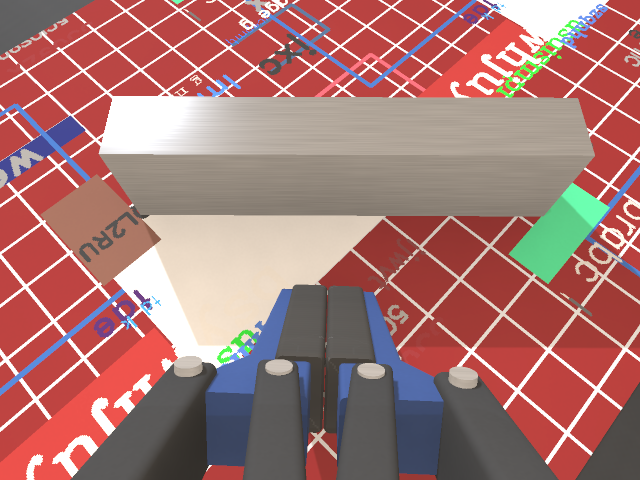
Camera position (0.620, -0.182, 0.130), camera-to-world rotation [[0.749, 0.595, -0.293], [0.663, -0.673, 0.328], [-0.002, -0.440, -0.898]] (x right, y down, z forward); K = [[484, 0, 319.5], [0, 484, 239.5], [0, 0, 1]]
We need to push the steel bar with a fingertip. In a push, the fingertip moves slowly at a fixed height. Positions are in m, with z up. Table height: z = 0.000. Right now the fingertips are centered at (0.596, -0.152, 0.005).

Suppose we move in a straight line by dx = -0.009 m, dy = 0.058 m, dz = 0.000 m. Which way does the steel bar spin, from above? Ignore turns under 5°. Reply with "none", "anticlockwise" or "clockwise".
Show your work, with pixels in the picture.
The push goes from (326, 314) to (426, 160).
In the picture, it goes mostly up.
The center of mass is at (343, 160). Projected to the push's height, it's at (341, 180).
The push's line passes right of the center of mass.
Pushing up, right of the center of mass, turns it counterclockwise.
Answer: anticlockwise

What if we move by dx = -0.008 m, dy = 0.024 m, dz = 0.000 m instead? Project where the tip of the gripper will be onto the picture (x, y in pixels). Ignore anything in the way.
(360, 236)
